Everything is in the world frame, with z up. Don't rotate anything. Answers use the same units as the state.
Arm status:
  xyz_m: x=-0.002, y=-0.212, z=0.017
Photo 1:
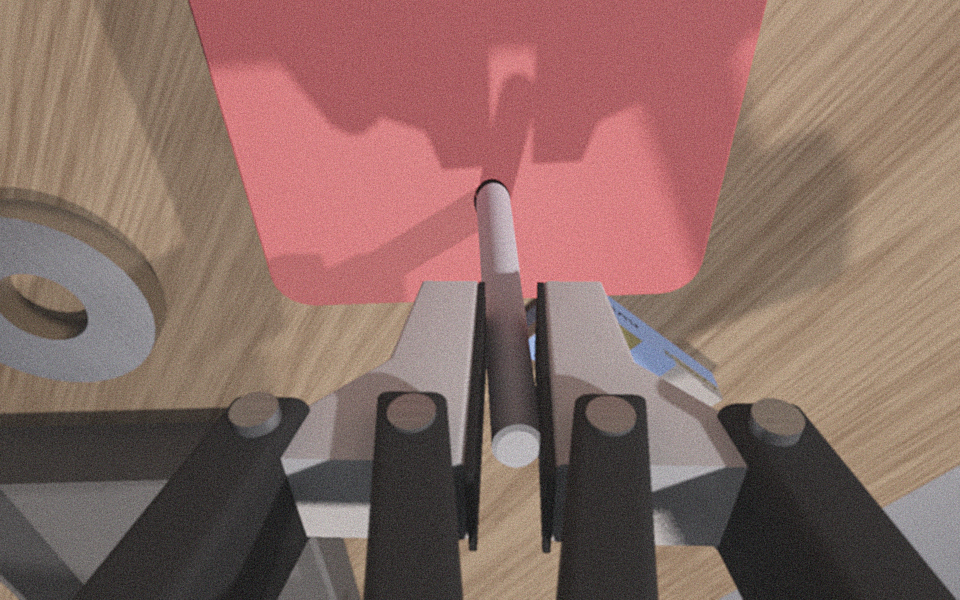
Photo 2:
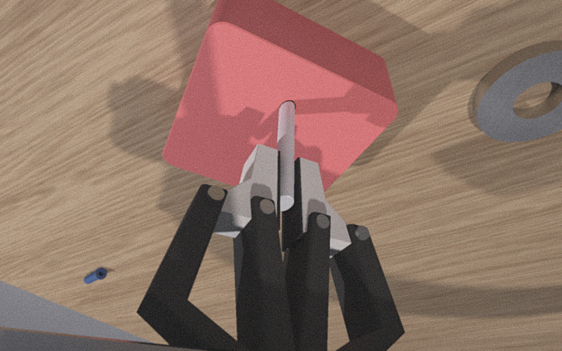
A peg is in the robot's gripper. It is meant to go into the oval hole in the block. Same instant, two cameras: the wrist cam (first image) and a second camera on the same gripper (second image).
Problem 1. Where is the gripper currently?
x=-0.002, y=-0.212, z=0.017
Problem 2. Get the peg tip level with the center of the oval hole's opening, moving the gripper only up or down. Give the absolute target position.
x=-0.002, y=-0.212, z=0.017
